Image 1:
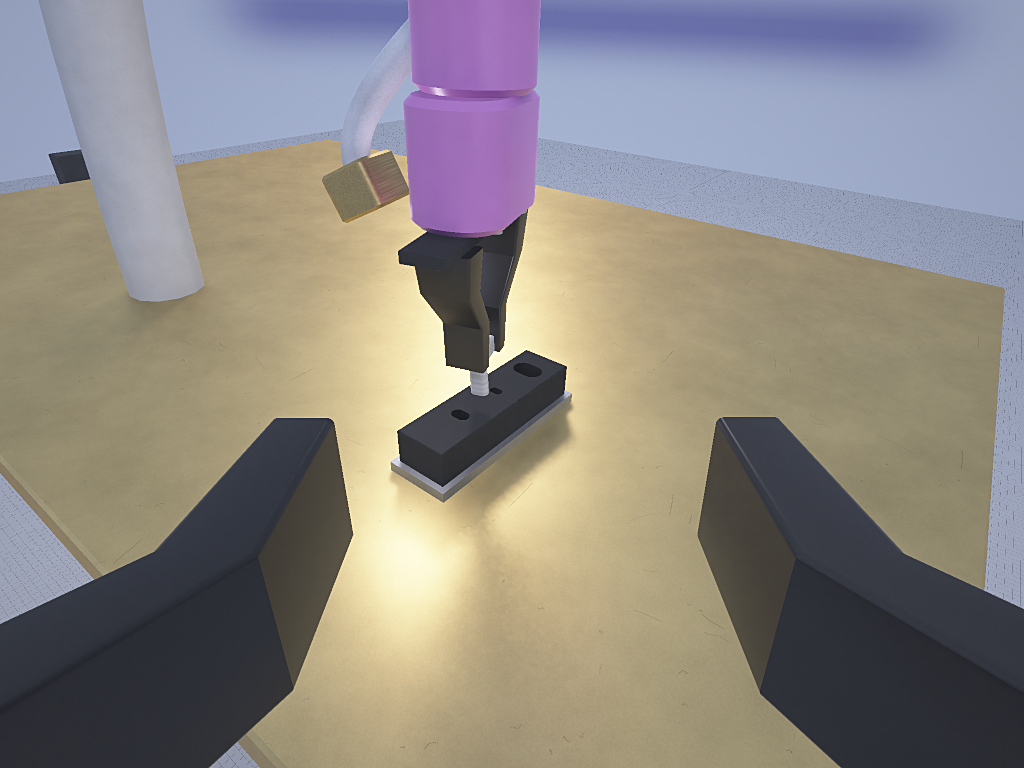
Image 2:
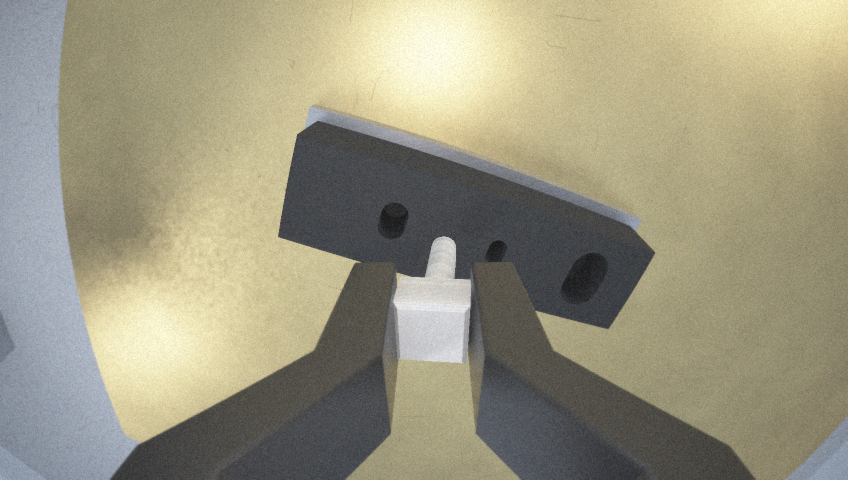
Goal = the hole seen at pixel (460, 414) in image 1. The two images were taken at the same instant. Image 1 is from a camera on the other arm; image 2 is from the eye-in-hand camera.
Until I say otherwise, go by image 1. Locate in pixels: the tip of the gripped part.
(479, 391)
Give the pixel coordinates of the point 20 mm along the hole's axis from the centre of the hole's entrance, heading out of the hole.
(459, 384)
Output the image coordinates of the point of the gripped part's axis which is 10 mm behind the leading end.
(478, 377)
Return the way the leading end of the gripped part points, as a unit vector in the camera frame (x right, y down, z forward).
[0.03, 0.79, 0.61]
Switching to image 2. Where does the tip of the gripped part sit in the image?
(443, 254)
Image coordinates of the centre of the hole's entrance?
(393, 221)
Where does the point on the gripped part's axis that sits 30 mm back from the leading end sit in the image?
(433, 321)
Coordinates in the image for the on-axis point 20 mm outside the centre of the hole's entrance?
(385, 255)
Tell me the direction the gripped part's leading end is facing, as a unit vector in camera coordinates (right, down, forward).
[0.11, -0.42, 0.90]
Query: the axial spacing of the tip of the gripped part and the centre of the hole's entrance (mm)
8.1 mm
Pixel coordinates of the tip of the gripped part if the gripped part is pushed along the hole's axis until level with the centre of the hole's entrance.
(443, 240)
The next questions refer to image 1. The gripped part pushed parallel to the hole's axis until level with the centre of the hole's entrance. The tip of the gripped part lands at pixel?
(479, 403)
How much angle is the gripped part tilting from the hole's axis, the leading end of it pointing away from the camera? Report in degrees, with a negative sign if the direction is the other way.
+4.4
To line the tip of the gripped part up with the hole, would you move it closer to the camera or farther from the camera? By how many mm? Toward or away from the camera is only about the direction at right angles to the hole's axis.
Closer, 10.6 mm
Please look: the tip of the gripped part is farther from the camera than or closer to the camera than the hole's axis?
Farther
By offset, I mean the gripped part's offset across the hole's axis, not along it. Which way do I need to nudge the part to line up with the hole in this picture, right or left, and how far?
Left, 11.1 mm
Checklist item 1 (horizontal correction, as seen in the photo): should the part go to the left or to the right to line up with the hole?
Left
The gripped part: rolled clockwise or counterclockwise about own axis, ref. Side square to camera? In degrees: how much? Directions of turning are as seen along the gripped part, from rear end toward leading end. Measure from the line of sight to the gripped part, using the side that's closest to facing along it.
Clockwise, 24.4°
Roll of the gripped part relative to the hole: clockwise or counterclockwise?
Counterclockwise
